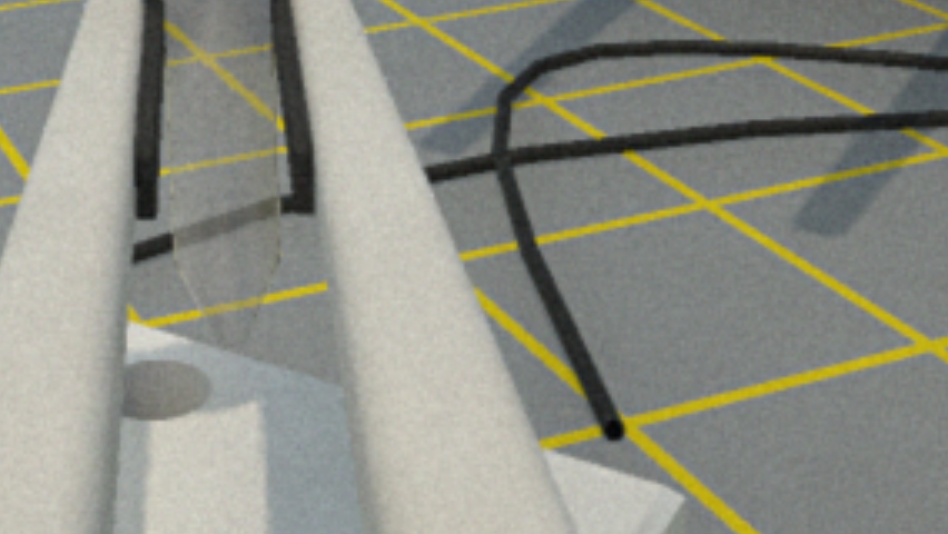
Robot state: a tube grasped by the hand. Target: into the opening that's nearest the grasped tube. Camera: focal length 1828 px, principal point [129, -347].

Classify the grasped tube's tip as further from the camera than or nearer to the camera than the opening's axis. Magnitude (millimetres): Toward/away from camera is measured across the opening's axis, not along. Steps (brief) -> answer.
Tip at [230, 343], opening at [155, 389]
Gap along the axis ≈ 3.8 mm
Pushed straight in, it lands at [232, 379]
Its miss has a component of 6.7 px further from the camera
Scale that way ≈ 5.53 px/mm
Offset = 6.7 / 5.53 = 1.2 mm
So: further, 1.2 mm
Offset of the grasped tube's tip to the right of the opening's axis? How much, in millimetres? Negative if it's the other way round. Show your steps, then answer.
Tip at [230, 343], opening at [155, 389]
Gap along the axis ≈ 3.8 mm
Pushed straight in, it lands at [232, 379]
Its miss has a component of 77.2 px to the right
Scale that way ≈ 10.4 px/mm
Offset = 77.2 / 10.4 = 7.4 mm
So: 7.4
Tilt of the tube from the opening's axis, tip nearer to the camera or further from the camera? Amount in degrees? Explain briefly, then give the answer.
If it were straight, the tube would be seen about 62° from end-on
It's seen about 58° from end-on
Its top leans 62 - 58 = 4° nearer to the camera, so its tip points further from the camera
So: further, 4°
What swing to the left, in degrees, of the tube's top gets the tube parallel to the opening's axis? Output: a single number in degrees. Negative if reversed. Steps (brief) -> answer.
Tip at [230, 343]
30 mm back along its center line: [219, 51]
If it were straight, that would be at [219, 43]
The difference has a component of 0.7 px to the left
At about 10.7 px/mm, that's 0.7 / 10.7 = 0.1 mm
Its top leans asin(0.1 / 30) = 0° that way
So: 0
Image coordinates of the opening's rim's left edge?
[98, 391]
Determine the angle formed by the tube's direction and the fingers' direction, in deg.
86°
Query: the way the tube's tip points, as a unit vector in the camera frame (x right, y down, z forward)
[0.05, 0.98, 0.20]
